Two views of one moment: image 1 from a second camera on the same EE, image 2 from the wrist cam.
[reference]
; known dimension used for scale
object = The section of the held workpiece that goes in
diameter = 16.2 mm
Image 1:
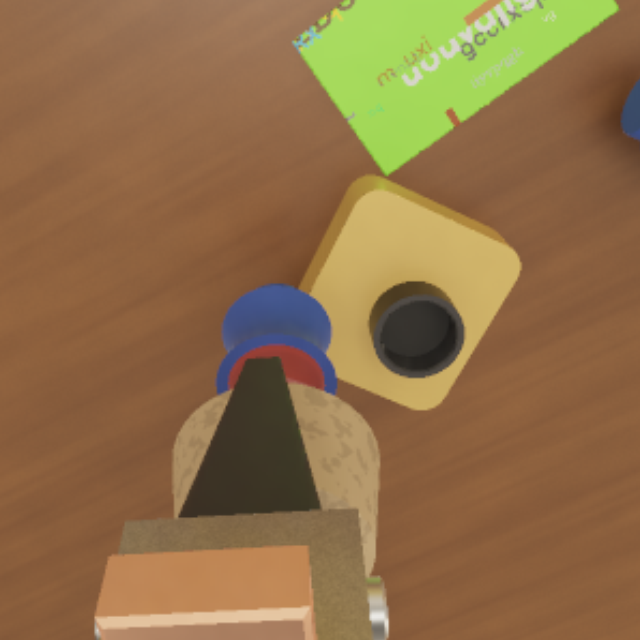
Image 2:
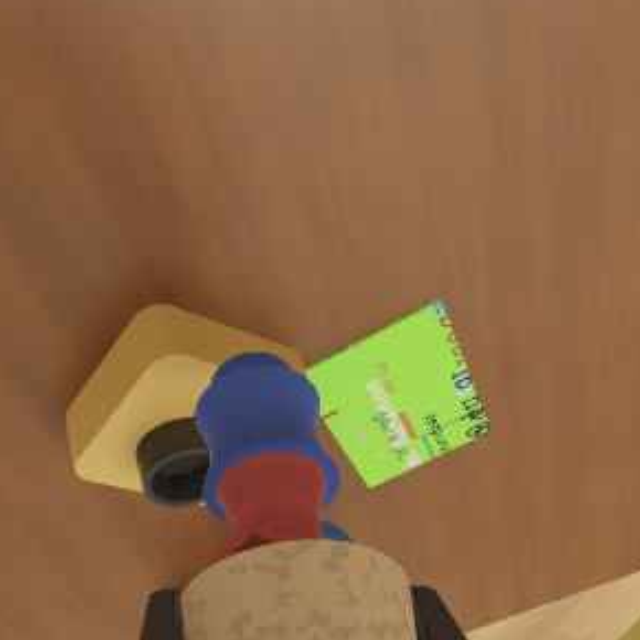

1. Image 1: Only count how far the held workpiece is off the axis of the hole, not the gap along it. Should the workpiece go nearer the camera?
No

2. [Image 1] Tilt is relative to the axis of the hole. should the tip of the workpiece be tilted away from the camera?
yes

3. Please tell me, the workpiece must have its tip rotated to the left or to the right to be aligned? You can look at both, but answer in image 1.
To the left.

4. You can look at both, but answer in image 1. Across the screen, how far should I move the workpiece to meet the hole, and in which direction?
29 mm to the right

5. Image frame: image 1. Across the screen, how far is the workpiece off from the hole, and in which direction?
29 mm to the left

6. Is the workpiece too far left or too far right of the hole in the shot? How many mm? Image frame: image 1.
Left, 29 mm
